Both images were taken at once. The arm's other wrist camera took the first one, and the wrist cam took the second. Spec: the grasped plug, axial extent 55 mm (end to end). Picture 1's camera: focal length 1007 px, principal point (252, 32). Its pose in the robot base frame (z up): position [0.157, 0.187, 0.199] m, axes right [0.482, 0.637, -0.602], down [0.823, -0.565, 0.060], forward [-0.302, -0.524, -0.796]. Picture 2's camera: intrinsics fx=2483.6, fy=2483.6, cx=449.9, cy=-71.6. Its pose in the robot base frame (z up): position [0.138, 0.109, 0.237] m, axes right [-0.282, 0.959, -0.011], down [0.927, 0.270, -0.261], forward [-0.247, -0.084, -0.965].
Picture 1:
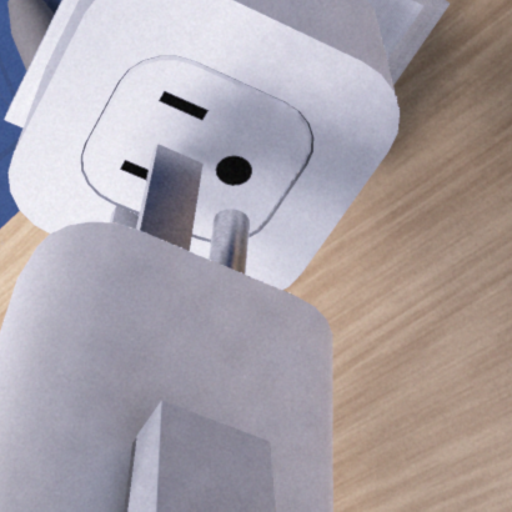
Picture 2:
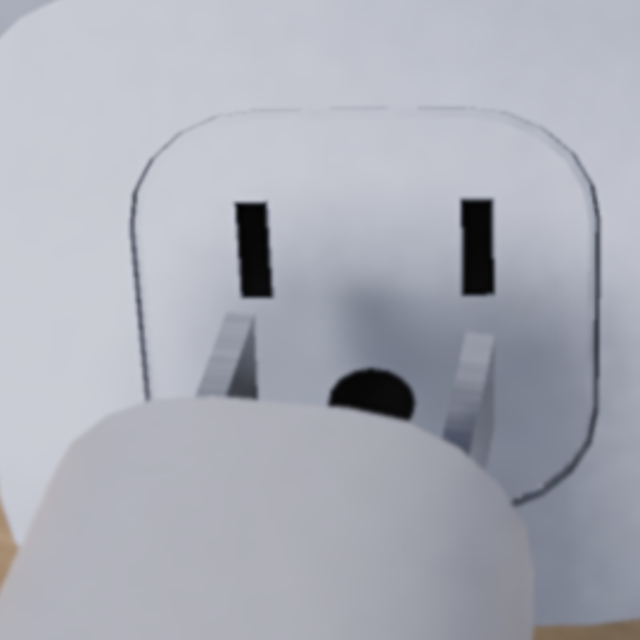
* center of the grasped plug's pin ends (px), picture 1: (192, 201)
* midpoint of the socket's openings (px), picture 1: (196, 154)
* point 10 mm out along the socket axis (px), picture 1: (192, 198)
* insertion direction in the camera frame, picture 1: [0.00, -0.47, 0.88]
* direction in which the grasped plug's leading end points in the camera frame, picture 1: [0.06, -0.58, 0.81]
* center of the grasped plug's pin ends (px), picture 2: (363, 442)
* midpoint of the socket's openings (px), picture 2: (368, 322)
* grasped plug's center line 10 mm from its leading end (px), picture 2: (328, 571)
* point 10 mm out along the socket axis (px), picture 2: (363, 434)
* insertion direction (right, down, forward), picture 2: [0.00, -0.47, 0.88]
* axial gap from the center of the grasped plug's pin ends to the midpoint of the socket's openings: 10.8 mm
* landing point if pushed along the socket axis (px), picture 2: (369, 321)
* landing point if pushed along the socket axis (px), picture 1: (196, 154)
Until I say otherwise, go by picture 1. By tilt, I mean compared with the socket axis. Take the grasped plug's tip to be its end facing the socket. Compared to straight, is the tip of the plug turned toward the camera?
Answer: Yes
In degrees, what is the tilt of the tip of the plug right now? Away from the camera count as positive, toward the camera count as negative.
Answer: -8°
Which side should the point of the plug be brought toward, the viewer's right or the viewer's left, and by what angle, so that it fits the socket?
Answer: The viewer's left, 3°
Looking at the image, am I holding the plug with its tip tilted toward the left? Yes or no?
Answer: No
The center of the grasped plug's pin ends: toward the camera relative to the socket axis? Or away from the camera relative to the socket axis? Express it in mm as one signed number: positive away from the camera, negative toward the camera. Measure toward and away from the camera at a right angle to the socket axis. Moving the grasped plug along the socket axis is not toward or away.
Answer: -0.1
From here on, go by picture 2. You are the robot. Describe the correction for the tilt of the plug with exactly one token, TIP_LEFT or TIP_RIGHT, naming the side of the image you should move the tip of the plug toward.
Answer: TIP_LEFT
